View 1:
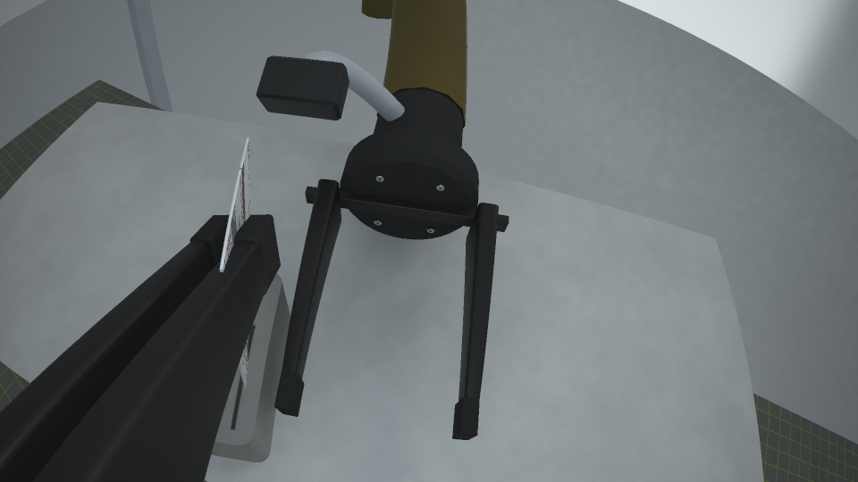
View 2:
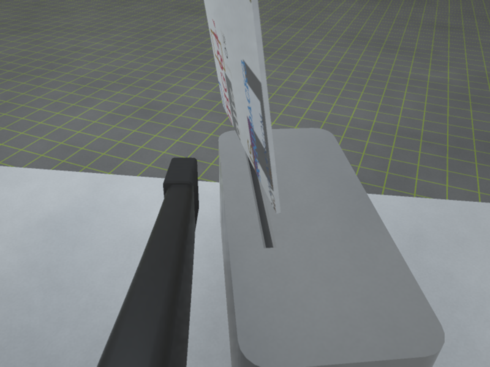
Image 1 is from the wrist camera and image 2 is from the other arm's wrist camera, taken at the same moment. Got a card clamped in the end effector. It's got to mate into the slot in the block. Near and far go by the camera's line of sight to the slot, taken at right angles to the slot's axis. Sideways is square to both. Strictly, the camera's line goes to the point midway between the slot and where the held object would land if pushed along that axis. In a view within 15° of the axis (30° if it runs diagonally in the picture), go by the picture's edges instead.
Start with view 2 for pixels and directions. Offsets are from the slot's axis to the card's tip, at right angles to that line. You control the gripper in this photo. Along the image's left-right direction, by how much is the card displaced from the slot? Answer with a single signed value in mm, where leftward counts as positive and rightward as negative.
+3.3 mm

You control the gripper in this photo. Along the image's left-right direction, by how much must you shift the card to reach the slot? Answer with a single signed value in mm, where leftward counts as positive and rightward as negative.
-3.3 mm

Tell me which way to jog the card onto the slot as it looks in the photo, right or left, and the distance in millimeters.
Right, 3.3 millimeters

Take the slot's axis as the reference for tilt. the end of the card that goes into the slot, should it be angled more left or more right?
left

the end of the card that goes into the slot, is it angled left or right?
right

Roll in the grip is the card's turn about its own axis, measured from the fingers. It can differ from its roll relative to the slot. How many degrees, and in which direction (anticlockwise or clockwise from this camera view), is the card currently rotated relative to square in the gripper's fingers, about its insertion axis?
8°, anticlockwise

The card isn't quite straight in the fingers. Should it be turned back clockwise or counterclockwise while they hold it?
It should be turned back clockwise, 8 degrees.

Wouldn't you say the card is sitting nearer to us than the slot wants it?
Yes

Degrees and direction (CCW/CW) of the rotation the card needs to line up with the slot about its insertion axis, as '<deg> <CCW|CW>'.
8 CW

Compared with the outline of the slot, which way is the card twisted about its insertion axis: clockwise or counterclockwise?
It's twisted counterclockwise.

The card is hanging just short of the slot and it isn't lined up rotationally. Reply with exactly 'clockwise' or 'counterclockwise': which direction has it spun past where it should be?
counterclockwise
